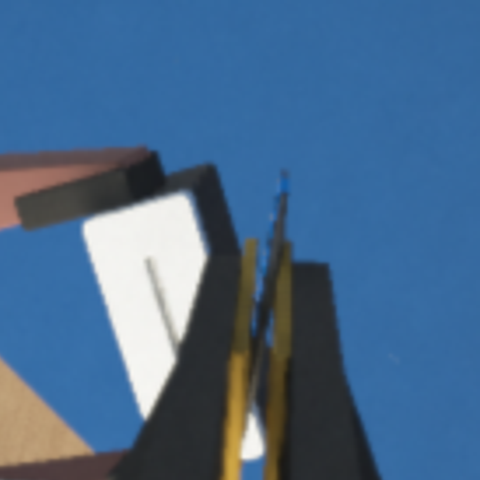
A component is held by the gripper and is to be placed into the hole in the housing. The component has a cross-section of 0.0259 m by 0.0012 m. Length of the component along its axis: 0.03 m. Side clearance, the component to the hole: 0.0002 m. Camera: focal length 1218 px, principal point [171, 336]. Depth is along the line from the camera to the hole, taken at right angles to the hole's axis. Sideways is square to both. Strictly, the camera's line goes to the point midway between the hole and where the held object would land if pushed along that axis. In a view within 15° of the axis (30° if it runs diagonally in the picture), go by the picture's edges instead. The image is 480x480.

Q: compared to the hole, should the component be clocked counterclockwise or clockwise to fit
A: counterclockwise

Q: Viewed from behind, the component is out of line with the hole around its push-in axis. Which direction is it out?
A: Clockwise

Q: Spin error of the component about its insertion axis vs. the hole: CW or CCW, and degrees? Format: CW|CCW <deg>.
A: CW 27

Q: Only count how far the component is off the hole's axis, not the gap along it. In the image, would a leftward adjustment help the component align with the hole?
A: Yes

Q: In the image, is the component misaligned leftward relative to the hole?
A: No

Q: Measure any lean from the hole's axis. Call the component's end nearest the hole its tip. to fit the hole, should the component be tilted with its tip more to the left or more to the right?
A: right

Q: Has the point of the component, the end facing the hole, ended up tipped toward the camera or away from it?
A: Toward the camera

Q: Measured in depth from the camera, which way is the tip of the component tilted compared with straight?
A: Toward the camera

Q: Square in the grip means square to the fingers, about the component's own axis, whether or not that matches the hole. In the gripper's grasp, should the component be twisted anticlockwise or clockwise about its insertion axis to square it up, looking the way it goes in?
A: Anticlockwise

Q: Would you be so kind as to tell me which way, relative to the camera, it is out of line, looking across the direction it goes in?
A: Toward the camera
